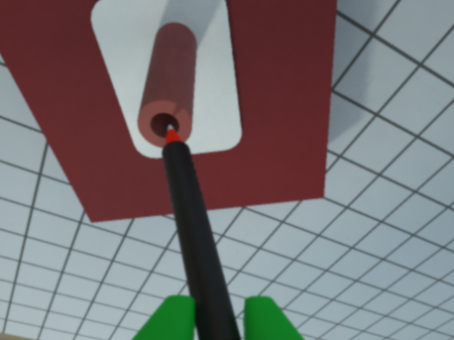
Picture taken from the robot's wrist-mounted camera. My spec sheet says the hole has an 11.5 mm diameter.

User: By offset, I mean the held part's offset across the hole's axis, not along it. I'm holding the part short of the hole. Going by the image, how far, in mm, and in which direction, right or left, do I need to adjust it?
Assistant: 1.9 mm, left
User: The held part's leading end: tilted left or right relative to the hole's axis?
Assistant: Left
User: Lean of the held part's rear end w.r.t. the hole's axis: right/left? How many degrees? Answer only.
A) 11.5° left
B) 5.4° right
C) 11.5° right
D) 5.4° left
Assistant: C
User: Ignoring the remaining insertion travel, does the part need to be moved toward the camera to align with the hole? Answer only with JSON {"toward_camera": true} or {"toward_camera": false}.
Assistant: {"toward_camera": false}
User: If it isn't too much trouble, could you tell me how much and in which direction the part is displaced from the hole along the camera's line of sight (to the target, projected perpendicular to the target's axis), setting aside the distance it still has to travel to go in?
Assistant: 2.2 mm toward the camera
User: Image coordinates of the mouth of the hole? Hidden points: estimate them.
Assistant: [164, 125]
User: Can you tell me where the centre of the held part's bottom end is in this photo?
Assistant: [169, 126]
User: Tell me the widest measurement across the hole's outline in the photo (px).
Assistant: 30 px
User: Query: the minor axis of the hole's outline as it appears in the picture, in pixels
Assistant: 25 px
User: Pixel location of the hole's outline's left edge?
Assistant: [150, 123]
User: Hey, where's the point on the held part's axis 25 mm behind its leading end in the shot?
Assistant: [179, 166]
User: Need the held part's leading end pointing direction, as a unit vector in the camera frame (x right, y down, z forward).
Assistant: [-0.22, -0.75, 0.62]
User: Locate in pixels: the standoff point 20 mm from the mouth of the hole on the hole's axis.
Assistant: [160, 156]
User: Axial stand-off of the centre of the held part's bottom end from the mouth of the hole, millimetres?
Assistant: 2.9 mm
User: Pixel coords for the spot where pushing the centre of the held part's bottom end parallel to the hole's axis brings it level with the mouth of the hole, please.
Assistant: [170, 121]
